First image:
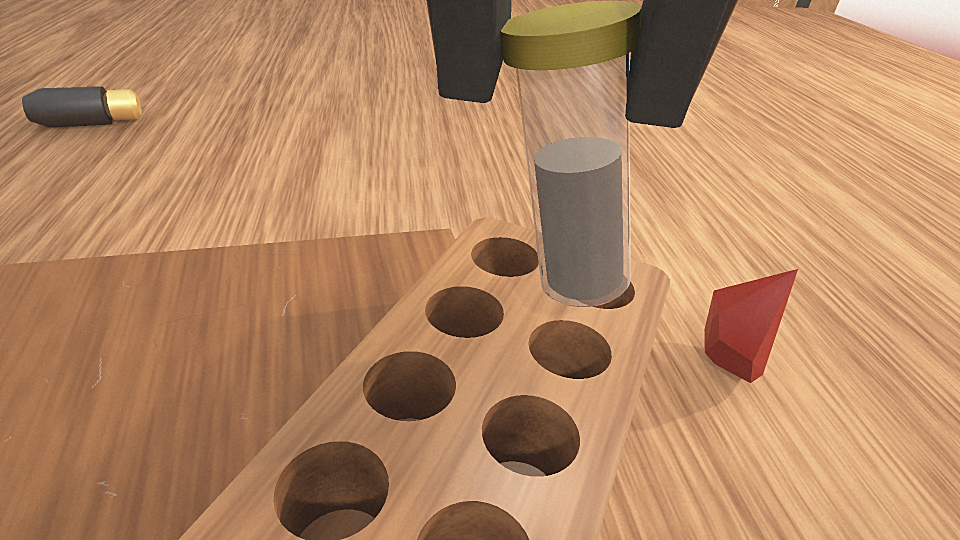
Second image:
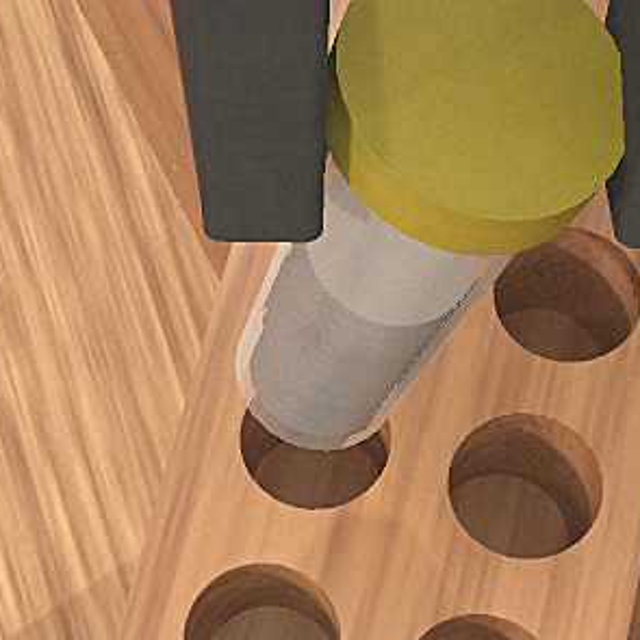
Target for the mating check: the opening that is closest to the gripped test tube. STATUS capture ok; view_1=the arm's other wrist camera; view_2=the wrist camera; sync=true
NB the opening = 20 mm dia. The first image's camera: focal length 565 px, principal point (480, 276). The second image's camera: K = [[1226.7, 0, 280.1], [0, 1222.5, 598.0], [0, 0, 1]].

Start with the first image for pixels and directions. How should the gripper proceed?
Tilt the gripped test tube's tail end 14° right, pivoting on its leading end. Then slide it straight in.
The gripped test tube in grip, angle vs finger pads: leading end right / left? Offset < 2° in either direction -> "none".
right
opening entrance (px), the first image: (570, 347)
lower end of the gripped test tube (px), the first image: (585, 282)
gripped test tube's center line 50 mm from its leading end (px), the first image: (569, 44)
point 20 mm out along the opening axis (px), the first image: (586, 281)
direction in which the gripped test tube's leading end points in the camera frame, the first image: [0.16, 0.81, 0.56]
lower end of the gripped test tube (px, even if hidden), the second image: (315, 375)
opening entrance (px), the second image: (315, 437)
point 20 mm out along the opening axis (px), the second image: (314, 374)
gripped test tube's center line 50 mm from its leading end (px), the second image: (467, 114)
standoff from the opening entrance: 20 mm
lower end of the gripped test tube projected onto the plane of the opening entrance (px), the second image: (316, 437)
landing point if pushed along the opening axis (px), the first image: (569, 347)
